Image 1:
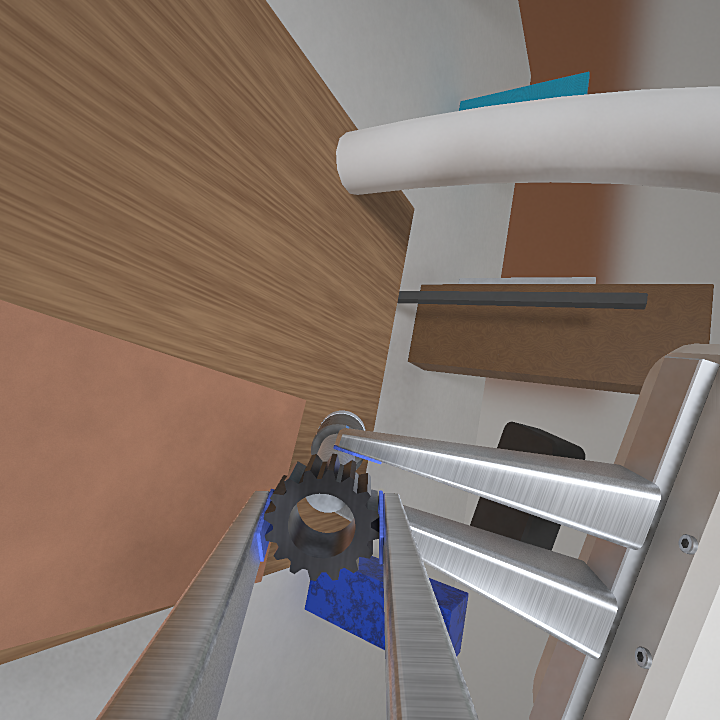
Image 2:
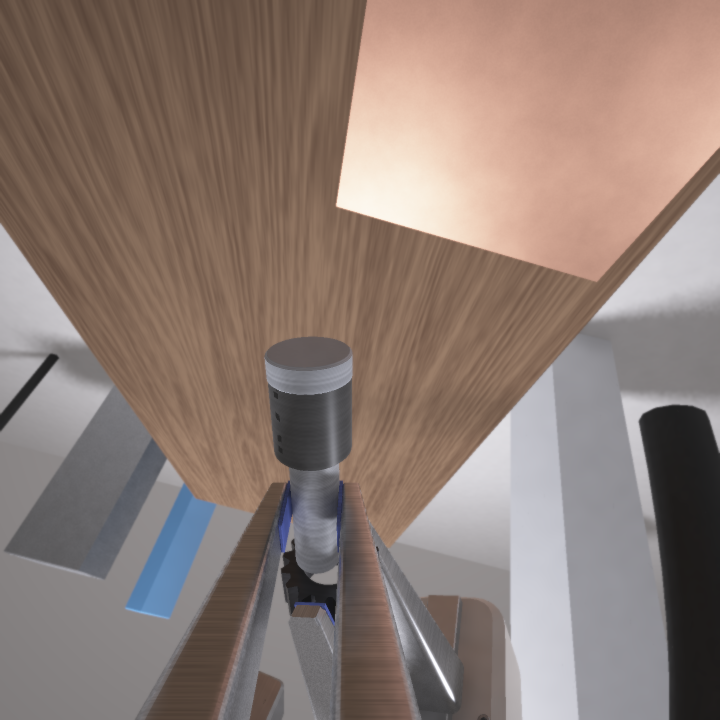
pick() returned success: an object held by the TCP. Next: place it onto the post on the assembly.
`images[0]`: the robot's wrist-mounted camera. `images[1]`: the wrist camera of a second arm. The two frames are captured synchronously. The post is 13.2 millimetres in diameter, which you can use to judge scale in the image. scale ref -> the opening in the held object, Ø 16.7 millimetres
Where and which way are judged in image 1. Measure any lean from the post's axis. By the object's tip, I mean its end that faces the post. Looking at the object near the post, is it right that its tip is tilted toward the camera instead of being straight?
Yes

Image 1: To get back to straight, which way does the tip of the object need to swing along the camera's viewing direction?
Away from the camera

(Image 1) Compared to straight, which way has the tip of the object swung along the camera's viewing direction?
Toward the camera

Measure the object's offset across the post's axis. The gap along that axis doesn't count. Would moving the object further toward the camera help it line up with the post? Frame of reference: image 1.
Yes
